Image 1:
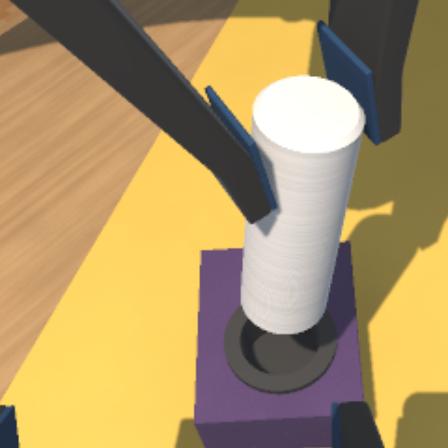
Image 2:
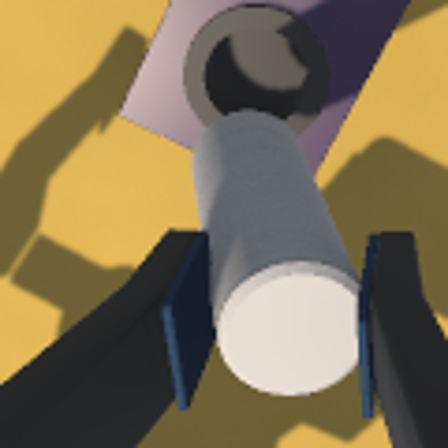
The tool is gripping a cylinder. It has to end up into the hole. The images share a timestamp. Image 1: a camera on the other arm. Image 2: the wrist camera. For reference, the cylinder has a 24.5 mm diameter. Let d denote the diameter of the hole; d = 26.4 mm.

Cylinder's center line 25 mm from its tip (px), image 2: x=260, y=208
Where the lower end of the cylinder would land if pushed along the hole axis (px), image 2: x=257, y=107
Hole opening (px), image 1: x=280, y=338
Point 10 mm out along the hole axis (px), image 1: x=277, y=323
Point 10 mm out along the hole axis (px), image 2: x=252, y=91
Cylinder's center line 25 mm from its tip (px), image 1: x=290, y=245
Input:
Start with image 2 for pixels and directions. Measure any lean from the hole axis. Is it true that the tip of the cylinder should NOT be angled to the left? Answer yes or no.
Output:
yes
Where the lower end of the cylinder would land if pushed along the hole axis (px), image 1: x=291, y=355
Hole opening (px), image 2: x=255, y=78
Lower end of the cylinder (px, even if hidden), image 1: x=283, y=300
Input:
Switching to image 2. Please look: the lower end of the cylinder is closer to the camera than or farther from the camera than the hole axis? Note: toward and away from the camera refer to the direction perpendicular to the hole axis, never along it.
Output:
Farther
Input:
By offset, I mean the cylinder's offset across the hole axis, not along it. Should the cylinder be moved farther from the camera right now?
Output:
No
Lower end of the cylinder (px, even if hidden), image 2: x=246, y=161
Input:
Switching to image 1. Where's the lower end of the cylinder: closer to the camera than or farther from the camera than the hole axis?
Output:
Closer
